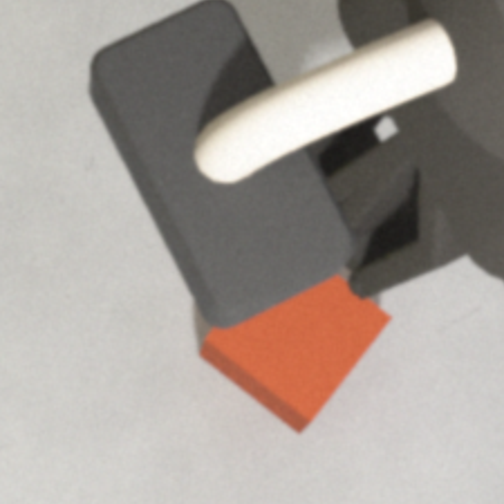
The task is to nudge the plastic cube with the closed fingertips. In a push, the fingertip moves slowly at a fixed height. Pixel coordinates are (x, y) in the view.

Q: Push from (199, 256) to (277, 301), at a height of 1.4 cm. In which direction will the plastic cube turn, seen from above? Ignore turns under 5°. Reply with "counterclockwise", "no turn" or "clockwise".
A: clockwise
